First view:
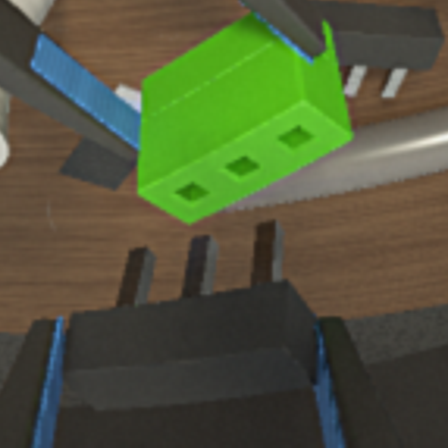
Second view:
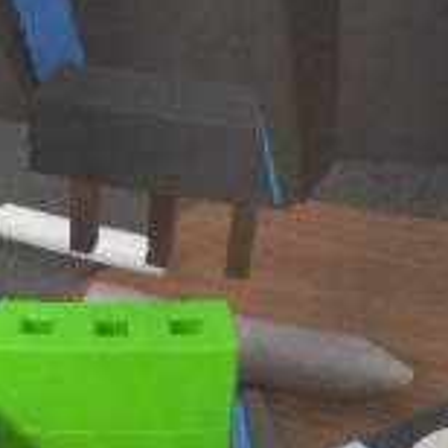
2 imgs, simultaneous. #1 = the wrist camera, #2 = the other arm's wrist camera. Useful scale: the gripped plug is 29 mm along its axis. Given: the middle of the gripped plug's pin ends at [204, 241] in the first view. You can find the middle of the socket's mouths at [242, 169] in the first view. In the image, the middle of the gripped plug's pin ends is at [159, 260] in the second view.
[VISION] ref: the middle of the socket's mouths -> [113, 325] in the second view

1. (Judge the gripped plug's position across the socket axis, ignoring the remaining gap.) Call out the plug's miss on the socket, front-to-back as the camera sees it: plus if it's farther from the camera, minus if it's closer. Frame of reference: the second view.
-2.4 mm

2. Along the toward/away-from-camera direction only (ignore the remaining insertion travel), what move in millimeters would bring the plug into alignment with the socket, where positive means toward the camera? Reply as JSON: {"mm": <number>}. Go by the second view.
{"mm": -2.4}

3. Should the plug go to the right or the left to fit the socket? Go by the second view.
It should go to the left.

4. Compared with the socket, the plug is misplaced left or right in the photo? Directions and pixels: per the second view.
Right

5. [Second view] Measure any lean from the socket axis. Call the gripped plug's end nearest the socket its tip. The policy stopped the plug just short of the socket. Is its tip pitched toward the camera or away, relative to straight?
Its tip is pitched away from the camera.

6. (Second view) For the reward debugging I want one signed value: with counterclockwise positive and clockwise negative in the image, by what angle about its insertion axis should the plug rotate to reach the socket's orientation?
15°

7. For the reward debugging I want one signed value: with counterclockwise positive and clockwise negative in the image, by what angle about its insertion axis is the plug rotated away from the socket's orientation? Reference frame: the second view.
-15°

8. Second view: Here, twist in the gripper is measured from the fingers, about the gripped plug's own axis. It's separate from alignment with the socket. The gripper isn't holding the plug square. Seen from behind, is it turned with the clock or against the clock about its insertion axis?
It's turned against the clock.

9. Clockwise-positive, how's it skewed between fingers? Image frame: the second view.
-26°

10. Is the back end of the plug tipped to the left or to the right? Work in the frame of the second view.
right

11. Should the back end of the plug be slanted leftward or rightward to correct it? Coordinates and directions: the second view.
It should be slanted leftward.

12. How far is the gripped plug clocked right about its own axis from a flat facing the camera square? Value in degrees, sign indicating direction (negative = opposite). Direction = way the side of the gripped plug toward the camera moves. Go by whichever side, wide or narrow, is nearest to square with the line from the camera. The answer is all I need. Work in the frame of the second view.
-10

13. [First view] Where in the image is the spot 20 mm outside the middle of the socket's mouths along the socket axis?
[248, 260]

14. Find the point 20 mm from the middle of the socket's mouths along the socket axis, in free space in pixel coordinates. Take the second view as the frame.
[113, 221]

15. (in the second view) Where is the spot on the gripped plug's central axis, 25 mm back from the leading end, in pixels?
[169, 123]

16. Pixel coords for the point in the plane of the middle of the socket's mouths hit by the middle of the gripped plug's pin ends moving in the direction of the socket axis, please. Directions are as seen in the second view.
[157, 333]

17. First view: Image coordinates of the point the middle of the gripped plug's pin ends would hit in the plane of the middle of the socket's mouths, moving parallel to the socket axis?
[203, 179]
